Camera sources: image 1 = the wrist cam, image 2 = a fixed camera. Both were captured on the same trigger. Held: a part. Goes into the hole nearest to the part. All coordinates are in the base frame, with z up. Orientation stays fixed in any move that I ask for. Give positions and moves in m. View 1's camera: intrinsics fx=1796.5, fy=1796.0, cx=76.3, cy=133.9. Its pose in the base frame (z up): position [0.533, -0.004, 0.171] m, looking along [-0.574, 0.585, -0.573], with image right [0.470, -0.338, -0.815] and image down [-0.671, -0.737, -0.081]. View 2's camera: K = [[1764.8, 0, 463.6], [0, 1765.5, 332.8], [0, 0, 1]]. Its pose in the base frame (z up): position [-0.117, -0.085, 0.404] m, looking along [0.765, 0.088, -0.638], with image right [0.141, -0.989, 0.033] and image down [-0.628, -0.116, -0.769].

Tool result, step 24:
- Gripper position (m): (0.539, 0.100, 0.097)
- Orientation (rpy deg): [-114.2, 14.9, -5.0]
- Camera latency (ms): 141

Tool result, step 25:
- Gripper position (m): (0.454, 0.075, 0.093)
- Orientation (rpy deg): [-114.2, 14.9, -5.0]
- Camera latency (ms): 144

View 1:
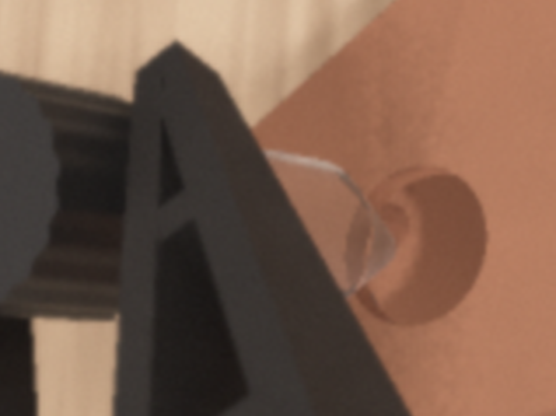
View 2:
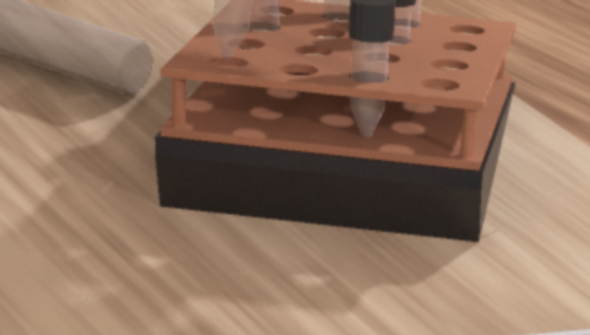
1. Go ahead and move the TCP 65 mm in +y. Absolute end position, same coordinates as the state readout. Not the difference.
(0.454, 0.140, 0.093)

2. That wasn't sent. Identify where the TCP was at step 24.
(0.539, 0.100, 0.097)
